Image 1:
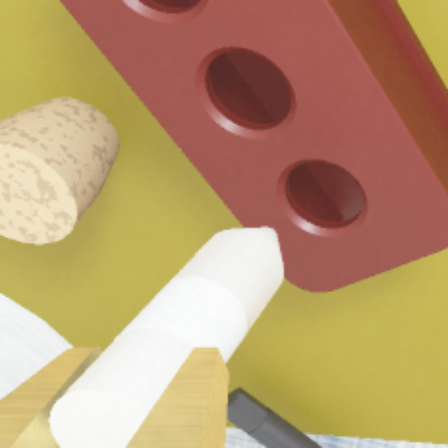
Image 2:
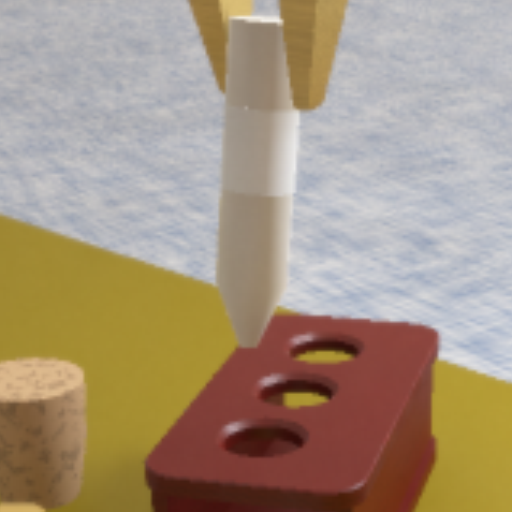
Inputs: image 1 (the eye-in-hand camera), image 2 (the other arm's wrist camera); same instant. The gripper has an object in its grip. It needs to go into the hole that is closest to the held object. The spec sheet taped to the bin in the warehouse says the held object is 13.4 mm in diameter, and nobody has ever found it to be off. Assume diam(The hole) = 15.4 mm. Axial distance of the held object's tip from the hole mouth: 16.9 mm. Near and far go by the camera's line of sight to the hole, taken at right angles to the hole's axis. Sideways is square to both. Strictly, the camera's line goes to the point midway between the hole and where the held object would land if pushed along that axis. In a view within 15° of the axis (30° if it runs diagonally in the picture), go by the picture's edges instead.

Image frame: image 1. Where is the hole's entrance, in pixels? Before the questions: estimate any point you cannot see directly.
(322, 199)
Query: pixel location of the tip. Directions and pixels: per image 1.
(267, 235)
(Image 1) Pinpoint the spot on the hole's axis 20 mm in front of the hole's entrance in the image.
(293, 255)
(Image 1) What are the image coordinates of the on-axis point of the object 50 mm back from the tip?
(140, 391)
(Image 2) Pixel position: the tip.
(247, 345)
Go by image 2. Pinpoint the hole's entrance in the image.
(263, 436)
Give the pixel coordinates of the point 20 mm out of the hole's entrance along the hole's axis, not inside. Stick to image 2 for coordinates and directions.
(259, 339)
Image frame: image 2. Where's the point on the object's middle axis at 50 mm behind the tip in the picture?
(264, 73)
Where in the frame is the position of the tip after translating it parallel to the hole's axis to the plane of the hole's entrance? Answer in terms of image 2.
(250, 426)
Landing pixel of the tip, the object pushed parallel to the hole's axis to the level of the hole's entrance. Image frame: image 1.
(294, 188)
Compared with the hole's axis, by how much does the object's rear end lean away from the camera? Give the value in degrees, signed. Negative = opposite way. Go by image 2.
6
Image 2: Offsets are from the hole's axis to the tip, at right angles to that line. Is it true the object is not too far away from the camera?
No
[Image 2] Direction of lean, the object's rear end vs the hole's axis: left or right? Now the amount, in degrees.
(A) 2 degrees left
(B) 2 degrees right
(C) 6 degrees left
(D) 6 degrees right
D
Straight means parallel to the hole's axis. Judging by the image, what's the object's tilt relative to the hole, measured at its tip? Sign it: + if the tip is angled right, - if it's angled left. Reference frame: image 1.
4°
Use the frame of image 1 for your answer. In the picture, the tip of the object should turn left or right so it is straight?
left
